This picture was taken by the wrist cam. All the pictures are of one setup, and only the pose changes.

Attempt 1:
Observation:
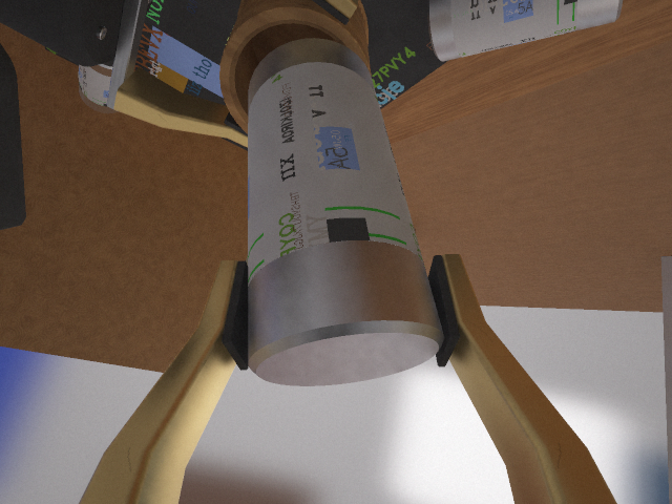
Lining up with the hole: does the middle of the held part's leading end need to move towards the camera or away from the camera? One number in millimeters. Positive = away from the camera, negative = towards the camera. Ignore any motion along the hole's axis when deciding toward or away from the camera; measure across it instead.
2.0
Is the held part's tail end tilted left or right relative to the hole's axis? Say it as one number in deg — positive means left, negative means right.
-8
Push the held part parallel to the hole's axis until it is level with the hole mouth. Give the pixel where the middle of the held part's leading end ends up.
(312, 91)

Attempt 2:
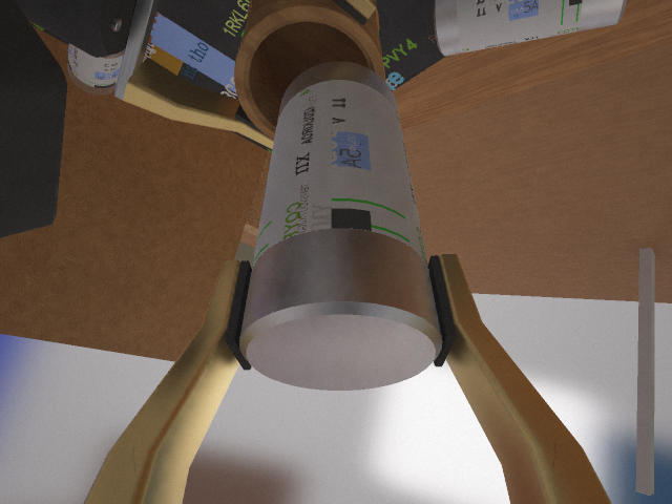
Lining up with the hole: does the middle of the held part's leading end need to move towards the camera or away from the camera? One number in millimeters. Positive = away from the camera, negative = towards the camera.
-9.4
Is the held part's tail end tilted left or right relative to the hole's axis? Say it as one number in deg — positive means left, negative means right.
1
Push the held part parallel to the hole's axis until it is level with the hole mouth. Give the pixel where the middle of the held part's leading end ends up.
(338, 110)

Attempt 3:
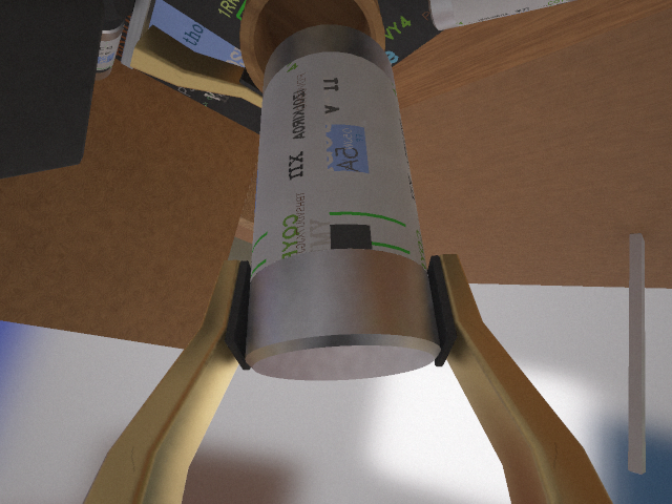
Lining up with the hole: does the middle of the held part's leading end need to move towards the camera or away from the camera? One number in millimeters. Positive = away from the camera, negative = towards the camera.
0.3
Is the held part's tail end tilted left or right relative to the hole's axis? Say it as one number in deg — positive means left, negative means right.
-1
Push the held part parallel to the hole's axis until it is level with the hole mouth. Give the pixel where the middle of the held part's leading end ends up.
(327, 51)

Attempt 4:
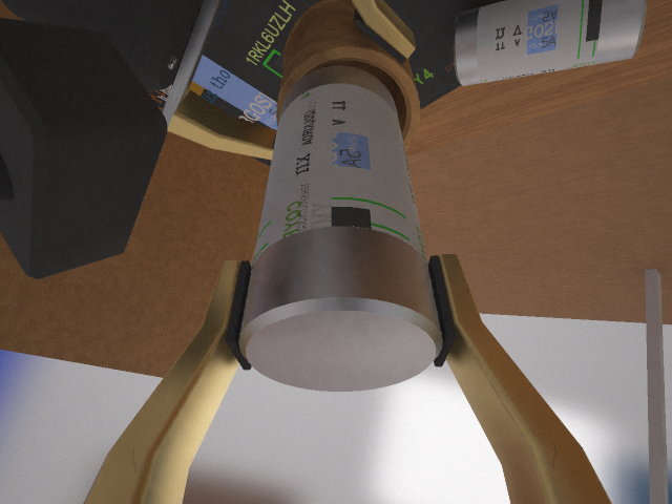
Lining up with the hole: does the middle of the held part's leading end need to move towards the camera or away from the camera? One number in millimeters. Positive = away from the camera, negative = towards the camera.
1.3
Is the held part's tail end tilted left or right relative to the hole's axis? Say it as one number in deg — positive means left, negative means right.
0
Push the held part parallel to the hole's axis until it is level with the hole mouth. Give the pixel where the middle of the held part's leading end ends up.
(338, 120)

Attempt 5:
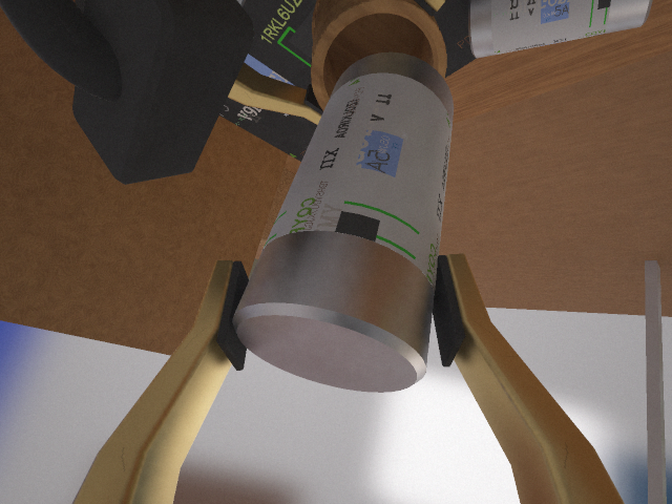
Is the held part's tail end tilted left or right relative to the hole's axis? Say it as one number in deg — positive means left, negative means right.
14
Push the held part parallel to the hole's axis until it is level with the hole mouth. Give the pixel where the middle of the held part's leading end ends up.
(384, 76)

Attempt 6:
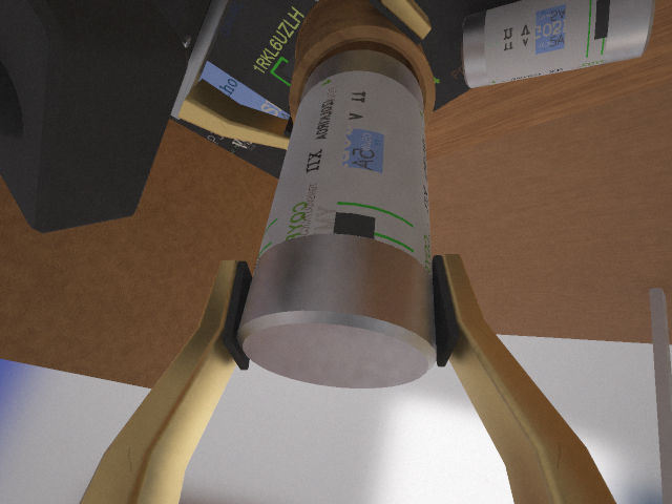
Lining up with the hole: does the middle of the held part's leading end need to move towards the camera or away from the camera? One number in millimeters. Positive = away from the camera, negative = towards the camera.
2.6
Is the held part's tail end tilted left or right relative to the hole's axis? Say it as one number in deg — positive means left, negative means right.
7
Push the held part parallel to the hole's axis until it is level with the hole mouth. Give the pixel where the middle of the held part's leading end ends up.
(360, 101)

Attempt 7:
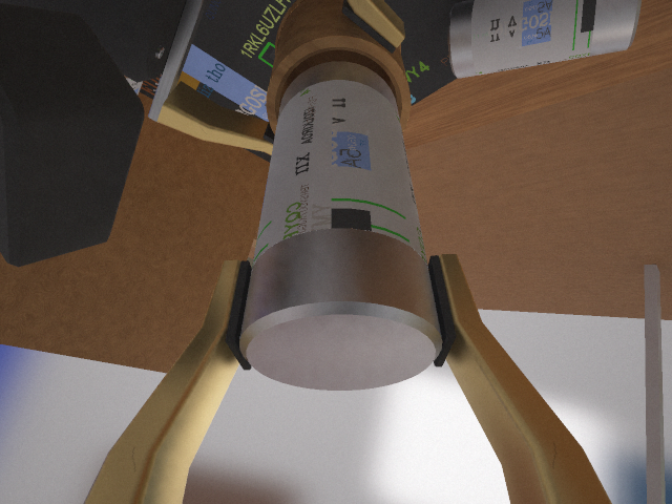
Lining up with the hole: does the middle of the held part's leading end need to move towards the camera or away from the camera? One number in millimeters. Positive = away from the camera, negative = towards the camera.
0.0
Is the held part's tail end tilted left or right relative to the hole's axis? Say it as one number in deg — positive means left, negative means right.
0
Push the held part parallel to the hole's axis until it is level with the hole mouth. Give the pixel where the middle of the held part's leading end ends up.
(338, 113)
